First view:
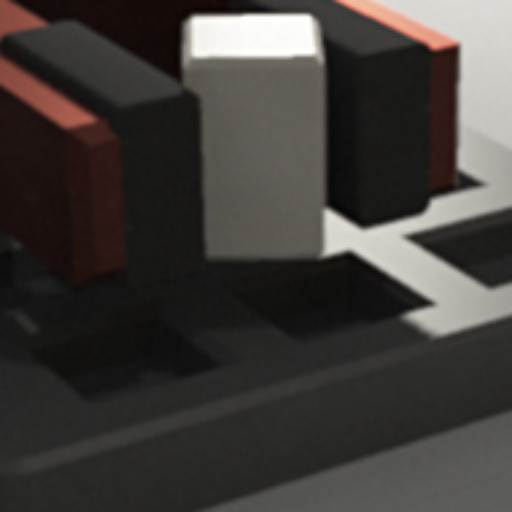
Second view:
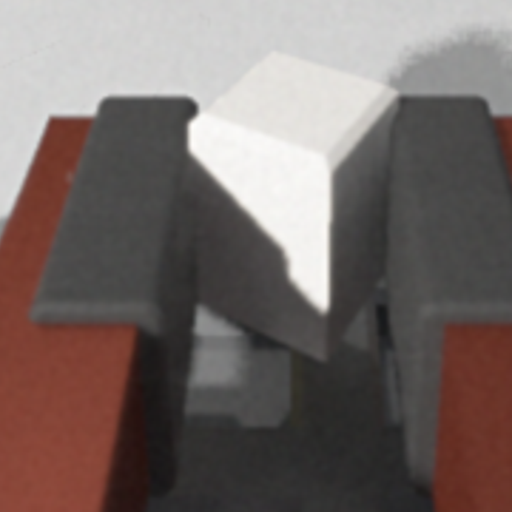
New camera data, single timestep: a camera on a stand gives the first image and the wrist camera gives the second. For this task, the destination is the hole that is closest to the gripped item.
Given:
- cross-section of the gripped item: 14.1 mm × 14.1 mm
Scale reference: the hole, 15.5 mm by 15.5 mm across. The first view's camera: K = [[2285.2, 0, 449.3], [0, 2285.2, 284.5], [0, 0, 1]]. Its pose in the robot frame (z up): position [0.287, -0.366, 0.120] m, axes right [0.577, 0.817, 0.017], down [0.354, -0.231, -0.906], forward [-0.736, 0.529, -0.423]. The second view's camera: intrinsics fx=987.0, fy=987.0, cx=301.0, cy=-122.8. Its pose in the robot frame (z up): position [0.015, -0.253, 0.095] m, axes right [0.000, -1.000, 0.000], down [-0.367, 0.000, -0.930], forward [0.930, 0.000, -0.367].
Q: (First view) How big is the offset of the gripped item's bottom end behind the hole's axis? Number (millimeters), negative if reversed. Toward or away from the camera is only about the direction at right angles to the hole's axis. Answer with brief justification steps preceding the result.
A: The first view: tip at (256, 235), hole at (326, 294)
The second view: tip at (297, 290), hole at (216, 352)
Let g be the gap along the axis, d the offset away from the first view's camera, and s the offset to the right in the first view
s ≈ -7.6 mm
In the first view it looks 6.4 mm out along the axis: 0.9 g + 0.43 d + 0.01 s = 6.4
In the second view it looks 5.0 mm out along the axis: 0.68 g - 0.58 d + 0.45 s = 5.0
Solving: g = 9.1 mm, d = -3.9 mm
Answer: -3.9
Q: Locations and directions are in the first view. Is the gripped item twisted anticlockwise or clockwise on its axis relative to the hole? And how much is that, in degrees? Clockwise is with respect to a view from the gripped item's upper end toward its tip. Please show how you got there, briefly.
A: Across its tip, its midline runs from (199, 237) to (313, 234)
Matched to the hole, that would run from (206, 248) to (304, 223)
So it's rolled about 30° clockwise
Answer: clockwise, 30°
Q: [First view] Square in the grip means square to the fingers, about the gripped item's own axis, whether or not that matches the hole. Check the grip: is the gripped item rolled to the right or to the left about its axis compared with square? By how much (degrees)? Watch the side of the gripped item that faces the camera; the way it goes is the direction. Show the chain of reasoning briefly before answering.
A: Across its tip, its midline runs from (199, 237) to (313, 234)
Square in the fingers, that would run from (206, 248) to (304, 223)
So it's rolled about 30° to the left
Answer: left, 30°
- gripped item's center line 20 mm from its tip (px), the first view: (252, 59)
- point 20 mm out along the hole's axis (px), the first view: (325, 126)
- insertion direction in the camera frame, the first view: [-0.02, 0.91, 0.42]
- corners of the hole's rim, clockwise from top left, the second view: (152, 296), (291, 296), (289, 417), (130, 417)
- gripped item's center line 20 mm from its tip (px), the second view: (297, 123)
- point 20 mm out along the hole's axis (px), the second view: (209, 197)
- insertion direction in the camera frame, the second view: [0.00, 0.93, 0.37]
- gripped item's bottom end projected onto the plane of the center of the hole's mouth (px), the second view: (297, 357)
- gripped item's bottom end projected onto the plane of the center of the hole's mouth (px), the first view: (257, 310)
